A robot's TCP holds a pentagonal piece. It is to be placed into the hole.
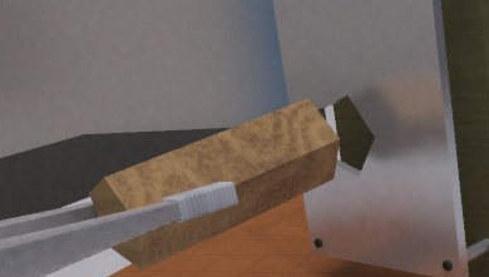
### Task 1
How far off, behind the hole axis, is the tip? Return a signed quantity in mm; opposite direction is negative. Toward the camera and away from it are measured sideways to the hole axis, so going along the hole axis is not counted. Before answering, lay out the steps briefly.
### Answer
Tip at (313, 139), hole at (343, 136)
Gap along the axis ≈ 14.5 mm
Pushed straight in, it lands at (342, 131)
Its miss has a component of 0.1 px away from the viewer
Scale that way ≈ 1.78 px/mm
Offset = 0.1 / 1.78 = 0.1 mm
=> 0.1
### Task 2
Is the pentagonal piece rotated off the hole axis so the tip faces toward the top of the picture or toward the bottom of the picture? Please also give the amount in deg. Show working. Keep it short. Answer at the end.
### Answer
Tip at (313, 139)
30 mm back along its center line: (244, 168)
If it were straight, that would be at (247, 158)
The difference has a component of 9.7 px toward the bottom of the picture
At about 2.97 px/mm, that's 9.7 / 2.97 = 3.3 mm
Its back end leans asin(3.3 / 30) = 6° that way, so its tip points toward the top of the picture
=> up, 6 degrees
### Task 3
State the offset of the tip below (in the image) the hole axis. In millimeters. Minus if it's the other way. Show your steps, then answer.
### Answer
Tip at (313, 139), hole at (343, 136)
Gap along the axis ≈ 14.5 mm
Pushed straight in, it lands at (342, 131)
Its miss has a component of 4.9 px toward the top of the picture
Scale that way ≈ 2.67 px/mm
Offset = 4.9 / 2.67 = 1.8 mm
=> -1.8
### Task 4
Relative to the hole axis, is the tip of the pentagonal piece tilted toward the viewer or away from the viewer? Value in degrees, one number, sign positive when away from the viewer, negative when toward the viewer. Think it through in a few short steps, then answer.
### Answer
Tip at (313, 139)
30 mm back along its center line: (244, 168)
If it were straight, that would be at (247, 158)
The difference has a component of 6.7 px away from the viewer
At about 1.74 px/mm, that's 6.7 / 1.74 = 3.9 mm
Its back end leans asin(3.9 / 30) = 7° that way, so its tip points toward the viewer
=> -7
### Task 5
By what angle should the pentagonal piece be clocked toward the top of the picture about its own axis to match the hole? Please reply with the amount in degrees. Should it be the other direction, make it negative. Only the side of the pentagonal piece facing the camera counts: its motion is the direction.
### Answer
-5
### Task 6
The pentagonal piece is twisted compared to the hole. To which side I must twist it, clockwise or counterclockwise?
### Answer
Clockwise
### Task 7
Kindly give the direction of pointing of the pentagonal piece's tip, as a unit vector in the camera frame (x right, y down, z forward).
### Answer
[0.68, -0.39, 0.62]
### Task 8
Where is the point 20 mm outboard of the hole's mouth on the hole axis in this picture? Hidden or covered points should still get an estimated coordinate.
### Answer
(303, 147)
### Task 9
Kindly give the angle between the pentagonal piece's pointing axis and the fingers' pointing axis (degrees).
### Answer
10 degrees
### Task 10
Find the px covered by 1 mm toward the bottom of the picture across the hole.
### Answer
2.7
